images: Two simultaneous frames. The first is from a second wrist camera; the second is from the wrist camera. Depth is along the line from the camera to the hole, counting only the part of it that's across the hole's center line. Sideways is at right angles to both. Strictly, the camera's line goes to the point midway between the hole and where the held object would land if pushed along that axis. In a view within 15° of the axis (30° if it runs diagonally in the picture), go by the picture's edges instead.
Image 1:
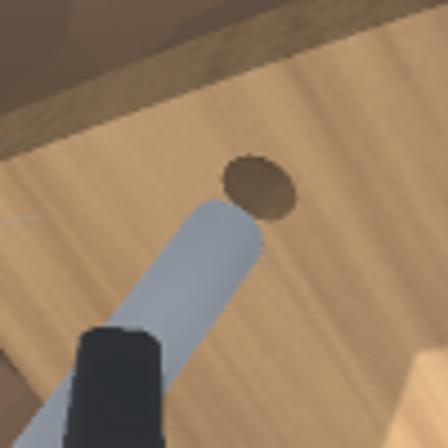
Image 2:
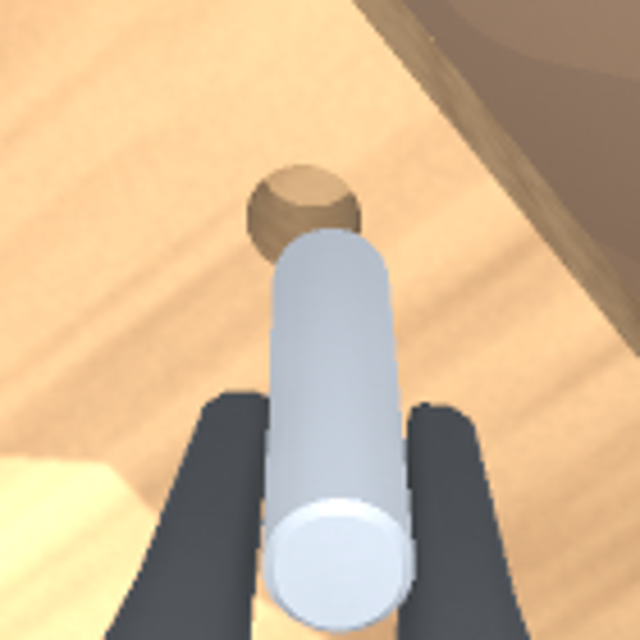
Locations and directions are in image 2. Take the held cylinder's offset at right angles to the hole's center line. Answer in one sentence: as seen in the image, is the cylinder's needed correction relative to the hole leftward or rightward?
Its needed correction is leftward.
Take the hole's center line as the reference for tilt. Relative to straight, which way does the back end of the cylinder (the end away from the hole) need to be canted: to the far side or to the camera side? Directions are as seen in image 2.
Far side
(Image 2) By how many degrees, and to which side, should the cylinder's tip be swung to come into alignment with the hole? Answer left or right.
2 degrees, right
